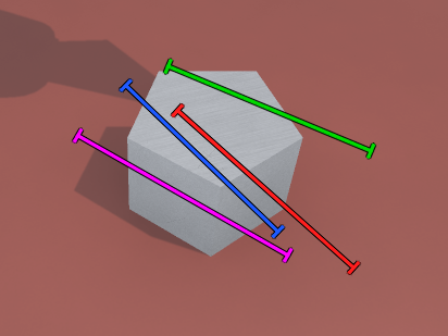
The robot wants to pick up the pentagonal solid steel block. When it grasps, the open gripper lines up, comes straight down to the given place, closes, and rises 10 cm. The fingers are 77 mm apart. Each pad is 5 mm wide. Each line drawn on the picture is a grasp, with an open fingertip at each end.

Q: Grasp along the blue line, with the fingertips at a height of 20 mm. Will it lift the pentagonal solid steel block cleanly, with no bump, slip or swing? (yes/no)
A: yes
